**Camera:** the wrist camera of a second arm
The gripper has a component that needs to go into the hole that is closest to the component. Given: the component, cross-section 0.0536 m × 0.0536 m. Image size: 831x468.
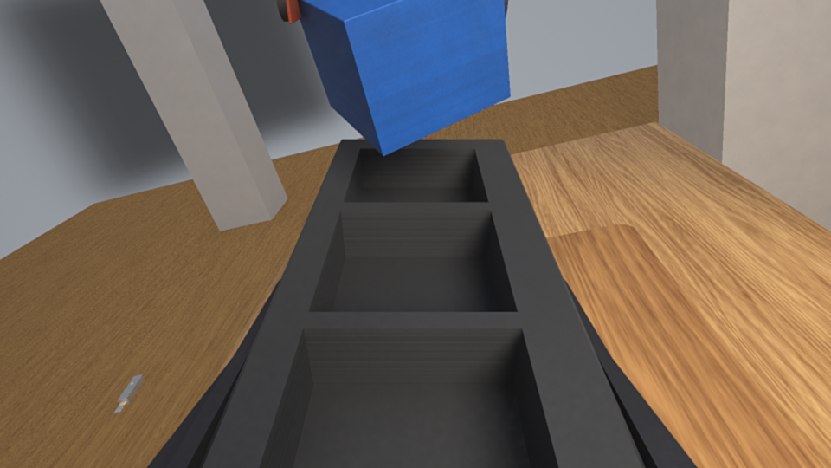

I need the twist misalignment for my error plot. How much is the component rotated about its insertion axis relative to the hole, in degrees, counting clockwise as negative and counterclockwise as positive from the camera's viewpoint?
28°
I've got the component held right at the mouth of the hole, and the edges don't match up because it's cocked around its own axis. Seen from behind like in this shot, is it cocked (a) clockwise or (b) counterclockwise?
b
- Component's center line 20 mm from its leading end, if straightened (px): (414, 48)
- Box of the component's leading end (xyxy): [330, 61, 510, 156]
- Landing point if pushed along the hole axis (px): (415, 169)
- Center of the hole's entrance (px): (416, 172)
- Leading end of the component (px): (414, 102)
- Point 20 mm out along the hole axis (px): (416, 126)
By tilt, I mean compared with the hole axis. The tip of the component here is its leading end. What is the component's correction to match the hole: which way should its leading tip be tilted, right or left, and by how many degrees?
Left, 11 degrees
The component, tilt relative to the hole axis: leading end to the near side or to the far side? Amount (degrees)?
10° to the far side
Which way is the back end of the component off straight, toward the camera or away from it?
Toward the camera, by 10°.
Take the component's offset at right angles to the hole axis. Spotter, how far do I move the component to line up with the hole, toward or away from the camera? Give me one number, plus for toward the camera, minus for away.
+3.1 mm
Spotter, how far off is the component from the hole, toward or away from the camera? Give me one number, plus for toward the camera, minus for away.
-3.1 mm
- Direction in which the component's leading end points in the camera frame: [0.19, 0.73, 0.66]
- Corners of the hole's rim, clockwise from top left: (360, 148), (474, 148), (488, 202), (343, 202)
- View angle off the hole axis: 66°
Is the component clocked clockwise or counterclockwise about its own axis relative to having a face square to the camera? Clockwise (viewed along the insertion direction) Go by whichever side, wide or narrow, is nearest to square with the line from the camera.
Counterclockwise
